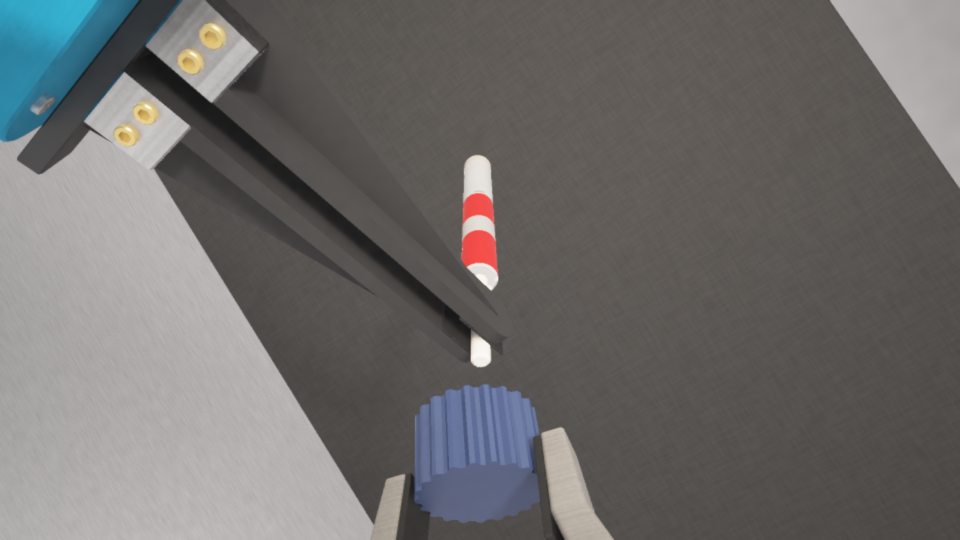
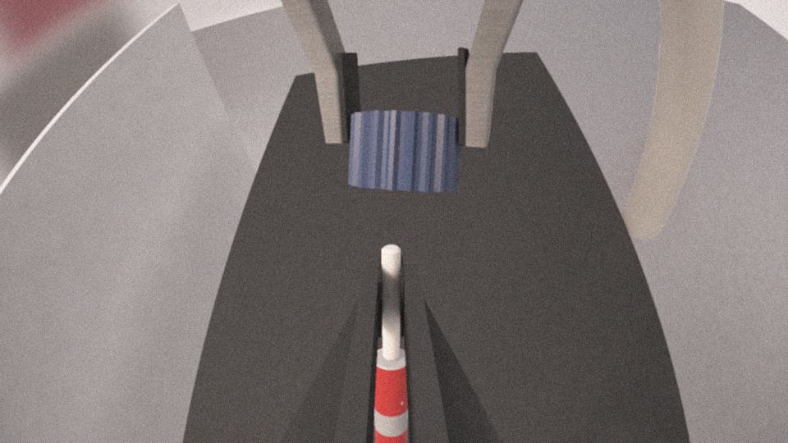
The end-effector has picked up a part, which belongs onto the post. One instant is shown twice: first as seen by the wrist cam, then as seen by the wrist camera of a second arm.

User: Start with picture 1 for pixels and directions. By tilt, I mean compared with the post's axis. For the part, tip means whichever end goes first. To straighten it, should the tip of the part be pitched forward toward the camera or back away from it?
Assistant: The tip should be pitched back away from the camera.

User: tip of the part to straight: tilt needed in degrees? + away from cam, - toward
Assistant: +10°

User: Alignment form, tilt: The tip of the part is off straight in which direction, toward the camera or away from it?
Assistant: The tip is off straight by 10° toward the camera.

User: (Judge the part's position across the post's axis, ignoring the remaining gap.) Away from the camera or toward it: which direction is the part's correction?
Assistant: Toward the camera.

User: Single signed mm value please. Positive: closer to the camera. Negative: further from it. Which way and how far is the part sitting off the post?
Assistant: -3.8

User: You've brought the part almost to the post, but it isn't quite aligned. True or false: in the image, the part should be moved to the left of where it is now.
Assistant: False

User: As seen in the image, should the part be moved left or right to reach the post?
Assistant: Right

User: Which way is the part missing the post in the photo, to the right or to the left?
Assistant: It's missing it to the left.

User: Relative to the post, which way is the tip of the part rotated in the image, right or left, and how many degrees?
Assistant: Left, 4 degrees
